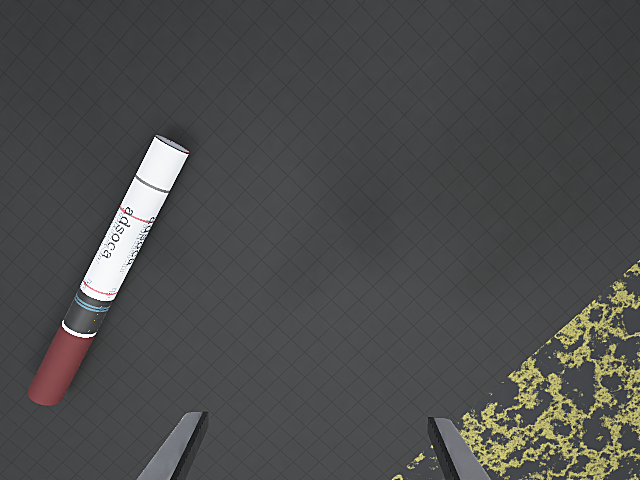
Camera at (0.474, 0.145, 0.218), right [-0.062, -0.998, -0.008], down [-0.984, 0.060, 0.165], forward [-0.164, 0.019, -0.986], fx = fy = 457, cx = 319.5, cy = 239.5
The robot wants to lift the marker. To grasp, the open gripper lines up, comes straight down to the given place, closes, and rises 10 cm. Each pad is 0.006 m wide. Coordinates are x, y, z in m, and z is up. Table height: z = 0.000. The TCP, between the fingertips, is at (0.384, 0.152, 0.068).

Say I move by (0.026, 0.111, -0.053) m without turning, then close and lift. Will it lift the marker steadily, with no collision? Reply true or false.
false

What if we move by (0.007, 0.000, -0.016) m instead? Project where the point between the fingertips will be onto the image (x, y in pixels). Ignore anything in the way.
(317, 381)

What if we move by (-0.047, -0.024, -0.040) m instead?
(378, 464)
